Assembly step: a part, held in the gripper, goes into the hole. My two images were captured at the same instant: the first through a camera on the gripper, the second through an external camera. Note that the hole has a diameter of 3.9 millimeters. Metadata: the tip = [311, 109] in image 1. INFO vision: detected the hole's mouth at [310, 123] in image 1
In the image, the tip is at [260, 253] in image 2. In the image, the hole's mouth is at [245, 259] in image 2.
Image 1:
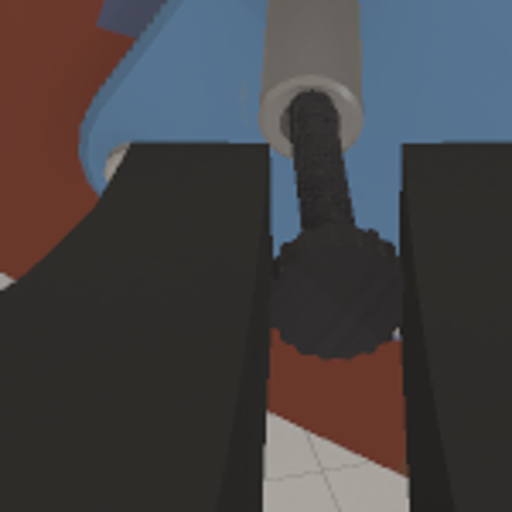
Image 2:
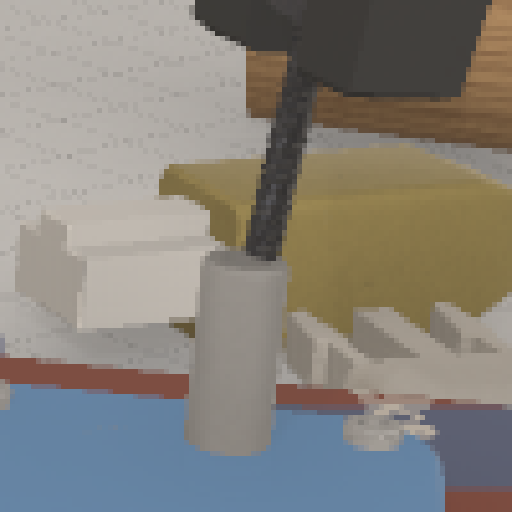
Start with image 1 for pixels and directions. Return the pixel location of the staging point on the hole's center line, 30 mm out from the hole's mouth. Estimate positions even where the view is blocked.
[301, 478]

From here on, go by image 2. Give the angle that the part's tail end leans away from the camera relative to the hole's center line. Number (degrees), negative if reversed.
-1

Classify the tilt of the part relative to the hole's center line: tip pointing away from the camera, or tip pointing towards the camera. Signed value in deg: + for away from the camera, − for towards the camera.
1

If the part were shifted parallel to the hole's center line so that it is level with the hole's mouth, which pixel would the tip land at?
[260, 257]

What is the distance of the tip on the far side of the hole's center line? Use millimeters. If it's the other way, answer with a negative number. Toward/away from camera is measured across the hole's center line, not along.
0.7

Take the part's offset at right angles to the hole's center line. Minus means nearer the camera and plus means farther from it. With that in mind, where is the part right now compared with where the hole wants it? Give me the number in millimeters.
+0.7 mm

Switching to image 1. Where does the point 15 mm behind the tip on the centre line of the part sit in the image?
[330, 239]

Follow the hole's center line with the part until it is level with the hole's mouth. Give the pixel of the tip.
[311, 106]

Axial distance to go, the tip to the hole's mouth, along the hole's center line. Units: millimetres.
0.3 mm

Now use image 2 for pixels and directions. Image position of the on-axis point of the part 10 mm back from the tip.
[290, 128]

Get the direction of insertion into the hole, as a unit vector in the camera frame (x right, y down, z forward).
[-0.11, 0.96, 0.26]

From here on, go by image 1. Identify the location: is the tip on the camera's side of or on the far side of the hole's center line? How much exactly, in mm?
1.3 mm to the camera's side

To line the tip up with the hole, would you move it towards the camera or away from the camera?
away
